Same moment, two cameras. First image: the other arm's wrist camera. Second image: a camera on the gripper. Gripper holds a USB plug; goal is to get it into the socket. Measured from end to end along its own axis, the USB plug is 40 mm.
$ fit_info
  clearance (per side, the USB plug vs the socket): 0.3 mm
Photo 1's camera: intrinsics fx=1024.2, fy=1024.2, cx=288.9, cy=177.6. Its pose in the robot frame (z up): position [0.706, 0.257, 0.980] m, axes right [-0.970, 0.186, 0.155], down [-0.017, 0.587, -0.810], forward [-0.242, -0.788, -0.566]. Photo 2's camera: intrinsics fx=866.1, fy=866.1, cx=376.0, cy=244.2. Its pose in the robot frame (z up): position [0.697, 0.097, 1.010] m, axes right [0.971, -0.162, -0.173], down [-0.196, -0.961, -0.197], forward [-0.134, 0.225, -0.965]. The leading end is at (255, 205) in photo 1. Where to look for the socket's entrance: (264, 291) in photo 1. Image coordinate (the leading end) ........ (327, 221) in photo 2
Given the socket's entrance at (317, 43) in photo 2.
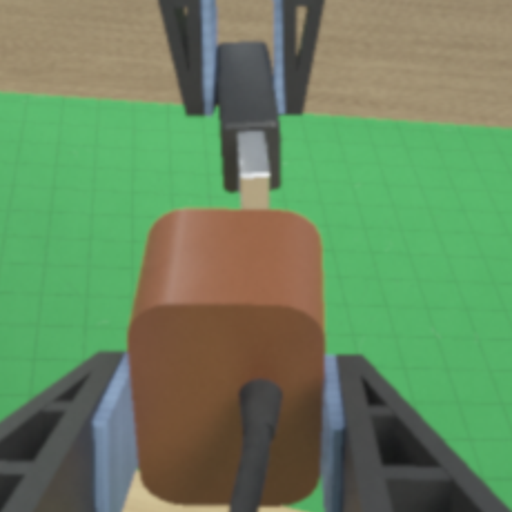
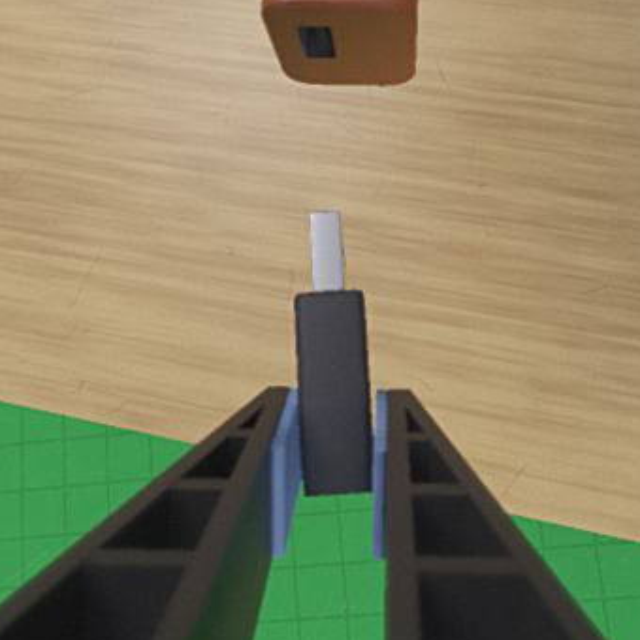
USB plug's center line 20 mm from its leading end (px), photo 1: (248, 133)
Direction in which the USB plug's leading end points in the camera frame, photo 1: [0.09, 0.60, -0.79]
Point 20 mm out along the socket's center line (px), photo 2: (312, 171)
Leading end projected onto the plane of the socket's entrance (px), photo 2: (333, 54)
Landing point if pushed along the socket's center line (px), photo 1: (249, 316)
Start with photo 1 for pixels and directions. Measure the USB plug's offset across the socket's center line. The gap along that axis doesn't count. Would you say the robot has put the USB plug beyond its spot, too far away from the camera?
Yes
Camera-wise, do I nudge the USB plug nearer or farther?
nearer
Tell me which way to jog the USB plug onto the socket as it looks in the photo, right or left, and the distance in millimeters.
Right, 1.9 millimeters
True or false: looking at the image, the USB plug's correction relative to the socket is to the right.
True
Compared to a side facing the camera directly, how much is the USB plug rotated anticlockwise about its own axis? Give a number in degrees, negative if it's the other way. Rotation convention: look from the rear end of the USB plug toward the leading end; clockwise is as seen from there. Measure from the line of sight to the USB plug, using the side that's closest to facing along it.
3
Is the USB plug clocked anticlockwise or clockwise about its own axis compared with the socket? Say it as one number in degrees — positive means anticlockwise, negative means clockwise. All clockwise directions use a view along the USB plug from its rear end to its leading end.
-1
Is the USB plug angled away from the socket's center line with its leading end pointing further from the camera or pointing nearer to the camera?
Further
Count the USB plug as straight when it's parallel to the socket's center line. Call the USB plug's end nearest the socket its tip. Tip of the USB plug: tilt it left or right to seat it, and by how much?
Left by 6°
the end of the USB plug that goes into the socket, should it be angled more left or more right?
left
